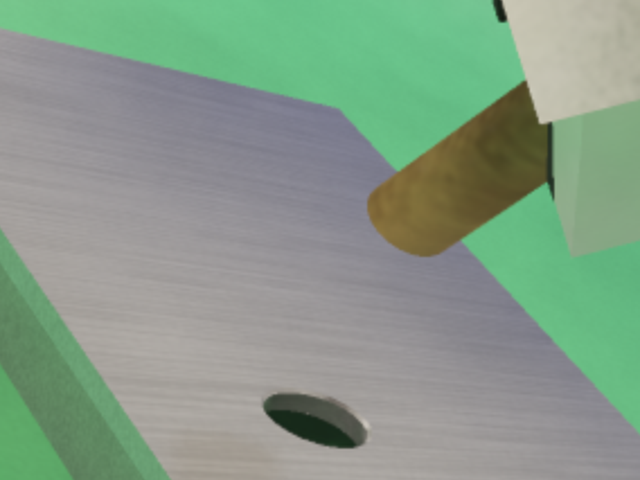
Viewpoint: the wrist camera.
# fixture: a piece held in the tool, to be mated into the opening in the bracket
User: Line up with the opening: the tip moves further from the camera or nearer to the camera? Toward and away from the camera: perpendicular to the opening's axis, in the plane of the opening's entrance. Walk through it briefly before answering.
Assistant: Tip at (410, 220), opening at (317, 417)
Gap along the axis ≈ 21.9 mm
Pushed straight in, it lands at (305, 417)
Its miss has a component of 5.2 px nearer to the camera
Scale that way ≈ 4.86 px/mm
Offset = 5.2 / 4.86 = 1.1 mm
=> further
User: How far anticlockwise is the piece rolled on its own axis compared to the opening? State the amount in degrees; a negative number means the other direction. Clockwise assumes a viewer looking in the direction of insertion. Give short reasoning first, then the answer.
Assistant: Across its tip, its midline runs from (400, 184) to (420, 256)
Matched to the opening, that would run from (401, 184) to (418, 255)
So it's rolled about 3° anticlockwise
=> 3
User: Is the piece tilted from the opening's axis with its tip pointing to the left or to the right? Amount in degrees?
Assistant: 21 deg left
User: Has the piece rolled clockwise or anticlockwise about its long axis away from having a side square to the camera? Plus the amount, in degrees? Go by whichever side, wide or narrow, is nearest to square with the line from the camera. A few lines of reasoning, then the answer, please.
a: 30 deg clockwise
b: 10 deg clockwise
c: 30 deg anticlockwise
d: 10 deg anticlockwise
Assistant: Across its tip, its midline runs from (400, 184) to (420, 256)
Square to the camera, that would run from (386, 186) to (433, 253)
So it's rolled about 30° clockwise
=> a
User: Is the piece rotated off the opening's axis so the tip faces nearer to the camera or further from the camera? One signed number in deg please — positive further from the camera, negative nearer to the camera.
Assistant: 21
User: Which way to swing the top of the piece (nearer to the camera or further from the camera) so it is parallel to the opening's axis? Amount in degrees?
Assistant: 21 deg further
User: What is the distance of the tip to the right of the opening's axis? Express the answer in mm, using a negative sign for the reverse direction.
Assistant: -1.1
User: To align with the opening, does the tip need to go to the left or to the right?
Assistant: right
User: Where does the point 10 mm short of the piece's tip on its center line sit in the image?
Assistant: (486, 166)
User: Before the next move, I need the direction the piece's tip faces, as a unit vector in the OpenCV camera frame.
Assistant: [-0.71, 0.38, 0.59]
